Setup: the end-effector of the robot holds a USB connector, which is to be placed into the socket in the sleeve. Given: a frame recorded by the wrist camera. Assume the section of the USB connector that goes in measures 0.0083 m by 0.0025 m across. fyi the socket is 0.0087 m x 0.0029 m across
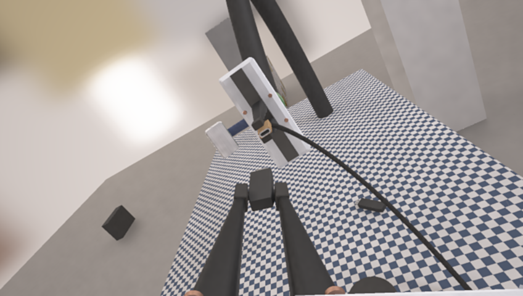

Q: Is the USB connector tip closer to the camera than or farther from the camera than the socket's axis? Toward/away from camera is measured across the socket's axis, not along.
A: Farther
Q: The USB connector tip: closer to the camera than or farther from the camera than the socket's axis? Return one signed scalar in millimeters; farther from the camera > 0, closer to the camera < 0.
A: 9
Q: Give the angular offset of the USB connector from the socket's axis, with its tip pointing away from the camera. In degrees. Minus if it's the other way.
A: 0
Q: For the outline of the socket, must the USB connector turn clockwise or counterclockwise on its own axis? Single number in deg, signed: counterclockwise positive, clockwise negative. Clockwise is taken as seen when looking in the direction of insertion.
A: 19
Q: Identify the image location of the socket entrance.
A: [264, 132]
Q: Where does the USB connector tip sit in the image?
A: [261, 169]
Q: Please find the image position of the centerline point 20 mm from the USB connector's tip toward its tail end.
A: [261, 184]
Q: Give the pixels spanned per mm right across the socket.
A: 1.2
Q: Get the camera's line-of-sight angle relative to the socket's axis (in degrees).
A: 17
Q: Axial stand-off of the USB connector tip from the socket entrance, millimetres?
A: Can't tell exactly from this far: about 37 to 61 mm. A closer look would settle it.
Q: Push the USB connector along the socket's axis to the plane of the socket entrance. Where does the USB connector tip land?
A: [261, 142]
